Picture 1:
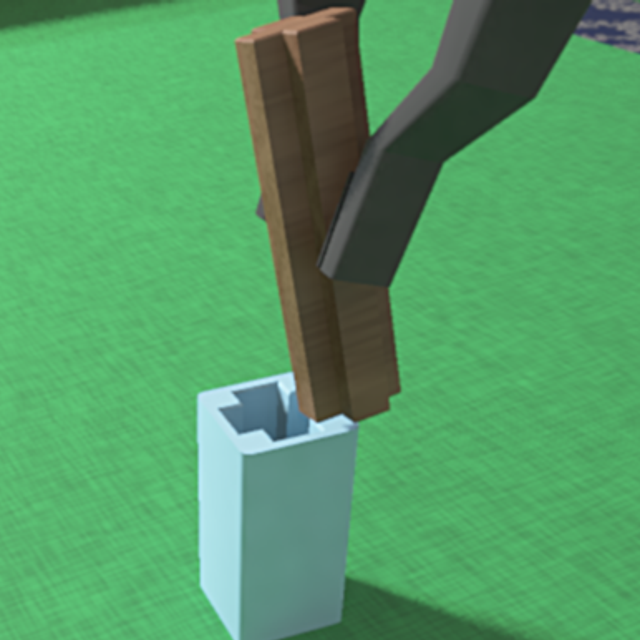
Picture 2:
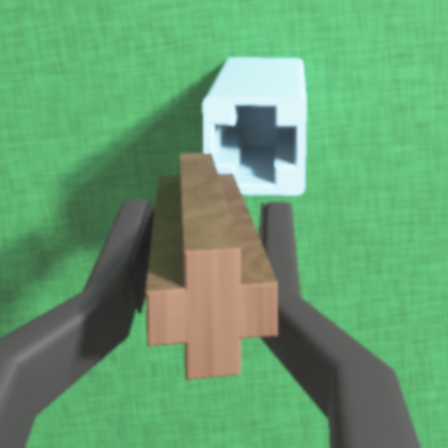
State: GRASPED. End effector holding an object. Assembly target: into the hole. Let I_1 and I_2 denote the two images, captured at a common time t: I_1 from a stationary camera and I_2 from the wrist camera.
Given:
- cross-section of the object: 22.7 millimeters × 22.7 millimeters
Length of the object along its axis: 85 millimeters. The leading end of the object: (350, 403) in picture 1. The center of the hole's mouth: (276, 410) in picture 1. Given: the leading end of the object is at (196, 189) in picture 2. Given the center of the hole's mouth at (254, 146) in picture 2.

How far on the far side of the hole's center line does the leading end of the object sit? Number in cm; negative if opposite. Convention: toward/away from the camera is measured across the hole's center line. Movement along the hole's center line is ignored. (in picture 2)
1.6

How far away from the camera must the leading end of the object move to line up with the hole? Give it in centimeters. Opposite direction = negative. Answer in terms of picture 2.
-1.6

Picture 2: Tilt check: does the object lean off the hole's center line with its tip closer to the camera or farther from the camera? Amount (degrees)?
10° farther

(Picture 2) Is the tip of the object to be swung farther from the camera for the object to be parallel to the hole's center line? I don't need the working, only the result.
no

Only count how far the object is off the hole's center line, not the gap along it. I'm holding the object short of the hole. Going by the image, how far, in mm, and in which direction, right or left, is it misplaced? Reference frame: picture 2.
14 mm, left

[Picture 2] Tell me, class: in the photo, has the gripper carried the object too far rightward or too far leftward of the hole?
It has carried it too far leftward.

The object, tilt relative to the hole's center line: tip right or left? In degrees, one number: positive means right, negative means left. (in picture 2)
-8

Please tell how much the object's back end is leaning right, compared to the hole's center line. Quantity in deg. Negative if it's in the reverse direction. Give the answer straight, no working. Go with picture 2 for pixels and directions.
8

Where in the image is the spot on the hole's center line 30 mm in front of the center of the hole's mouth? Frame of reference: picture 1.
(280, 301)

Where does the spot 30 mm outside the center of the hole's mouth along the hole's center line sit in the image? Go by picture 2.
(247, 182)

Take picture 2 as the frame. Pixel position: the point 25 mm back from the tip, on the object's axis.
(199, 213)

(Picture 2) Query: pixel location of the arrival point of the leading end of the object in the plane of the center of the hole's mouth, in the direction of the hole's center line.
(200, 179)

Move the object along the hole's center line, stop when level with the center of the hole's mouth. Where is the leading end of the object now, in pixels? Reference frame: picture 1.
(347, 433)
